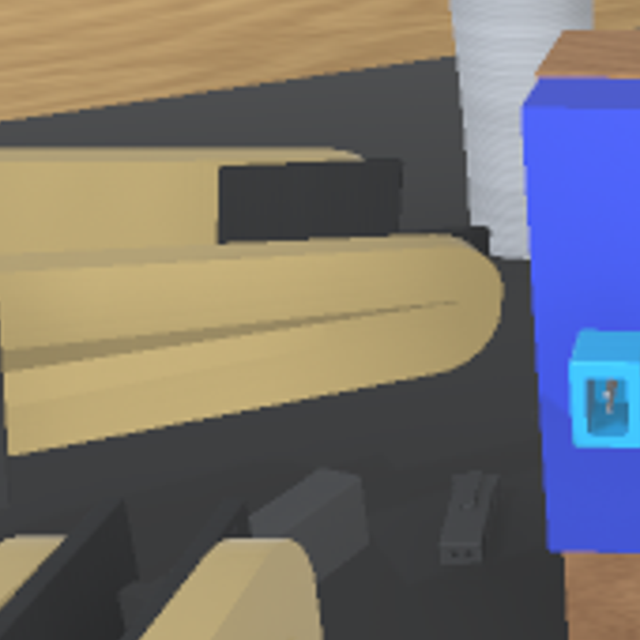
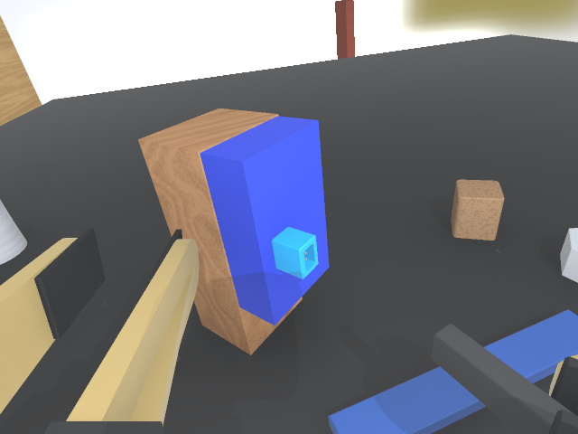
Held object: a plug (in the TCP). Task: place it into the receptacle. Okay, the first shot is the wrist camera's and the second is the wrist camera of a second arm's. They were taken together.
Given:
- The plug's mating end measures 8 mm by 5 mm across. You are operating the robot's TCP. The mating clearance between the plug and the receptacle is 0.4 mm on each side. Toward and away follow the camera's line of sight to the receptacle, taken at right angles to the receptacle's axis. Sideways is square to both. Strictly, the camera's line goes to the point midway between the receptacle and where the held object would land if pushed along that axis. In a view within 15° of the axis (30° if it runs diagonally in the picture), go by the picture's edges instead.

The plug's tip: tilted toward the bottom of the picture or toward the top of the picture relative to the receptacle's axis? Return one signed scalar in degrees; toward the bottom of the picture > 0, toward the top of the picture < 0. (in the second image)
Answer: -16.0

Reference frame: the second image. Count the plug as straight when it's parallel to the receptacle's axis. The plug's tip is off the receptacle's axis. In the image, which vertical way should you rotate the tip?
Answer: Down

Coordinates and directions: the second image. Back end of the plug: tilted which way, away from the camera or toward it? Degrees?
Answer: Toward the camera, 15.2°

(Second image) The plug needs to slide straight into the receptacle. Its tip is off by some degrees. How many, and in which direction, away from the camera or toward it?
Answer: 15.2 degrees, away from the camera.

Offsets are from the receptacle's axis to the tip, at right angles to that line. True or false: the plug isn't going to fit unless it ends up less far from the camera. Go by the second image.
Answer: False

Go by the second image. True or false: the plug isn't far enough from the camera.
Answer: True

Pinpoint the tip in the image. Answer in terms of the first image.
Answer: (346, 505)

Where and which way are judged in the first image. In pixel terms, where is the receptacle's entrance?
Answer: (606, 407)

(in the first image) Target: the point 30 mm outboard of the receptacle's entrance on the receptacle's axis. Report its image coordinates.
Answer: (582, 514)

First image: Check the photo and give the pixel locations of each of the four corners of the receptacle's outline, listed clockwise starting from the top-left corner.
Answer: (584, 377), (627, 377), (628, 436), (587, 435)

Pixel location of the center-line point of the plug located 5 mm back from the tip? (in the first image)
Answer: (315, 528)

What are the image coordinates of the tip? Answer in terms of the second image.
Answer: (439, 340)

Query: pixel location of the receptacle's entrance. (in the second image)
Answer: (309, 257)

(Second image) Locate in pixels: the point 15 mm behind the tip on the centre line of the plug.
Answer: (509, 396)

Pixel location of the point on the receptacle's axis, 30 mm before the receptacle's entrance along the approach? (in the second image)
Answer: (393, 288)

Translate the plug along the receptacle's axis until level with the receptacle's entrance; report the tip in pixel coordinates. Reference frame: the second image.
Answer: (264, 267)

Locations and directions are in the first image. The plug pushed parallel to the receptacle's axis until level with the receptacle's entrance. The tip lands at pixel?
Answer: (441, 327)

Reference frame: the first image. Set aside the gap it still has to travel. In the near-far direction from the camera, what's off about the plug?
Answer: It's too near the camera.

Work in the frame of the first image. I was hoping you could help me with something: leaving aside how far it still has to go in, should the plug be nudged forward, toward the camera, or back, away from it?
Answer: back
